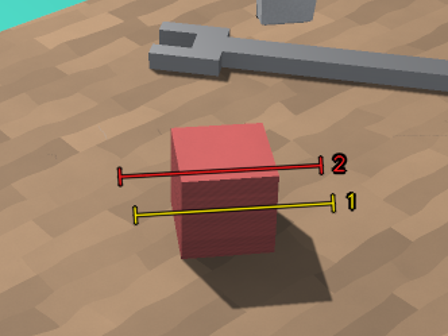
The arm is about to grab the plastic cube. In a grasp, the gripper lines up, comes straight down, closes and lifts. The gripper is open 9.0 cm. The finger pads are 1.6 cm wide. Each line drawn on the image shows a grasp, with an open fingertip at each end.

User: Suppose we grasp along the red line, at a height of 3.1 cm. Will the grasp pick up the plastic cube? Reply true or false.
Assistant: true
